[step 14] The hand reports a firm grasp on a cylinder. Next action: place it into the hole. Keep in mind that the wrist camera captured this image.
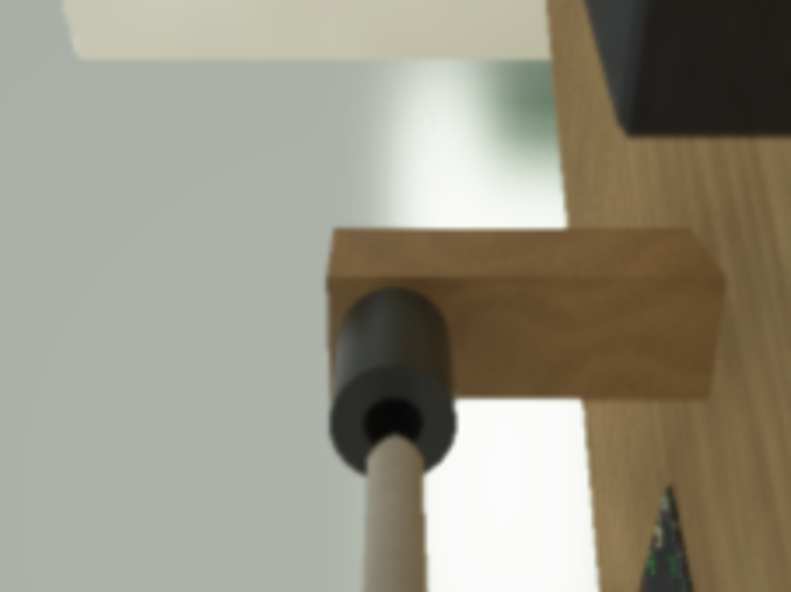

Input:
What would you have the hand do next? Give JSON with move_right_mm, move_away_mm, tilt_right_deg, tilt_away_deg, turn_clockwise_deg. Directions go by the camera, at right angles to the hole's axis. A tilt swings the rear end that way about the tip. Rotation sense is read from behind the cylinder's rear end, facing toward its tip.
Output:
{"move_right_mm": -0.3, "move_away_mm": -0.2, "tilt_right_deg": 0, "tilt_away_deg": 0, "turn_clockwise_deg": 0}
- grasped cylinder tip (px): [395, 451]
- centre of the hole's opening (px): [393, 425]
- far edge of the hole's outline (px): [393, 451]
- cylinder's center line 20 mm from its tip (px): [395, 520]
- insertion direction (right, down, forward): [0.00, -0.50, 0.87]
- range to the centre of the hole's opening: 18.1 cm
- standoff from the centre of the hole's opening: 8 mm
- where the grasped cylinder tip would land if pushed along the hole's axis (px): [395, 426]
